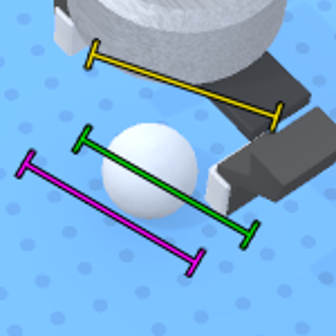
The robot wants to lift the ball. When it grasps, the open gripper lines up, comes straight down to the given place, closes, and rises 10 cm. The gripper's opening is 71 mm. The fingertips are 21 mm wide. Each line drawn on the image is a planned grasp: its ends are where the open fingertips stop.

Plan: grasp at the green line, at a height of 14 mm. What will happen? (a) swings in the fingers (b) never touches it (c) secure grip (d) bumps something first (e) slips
c
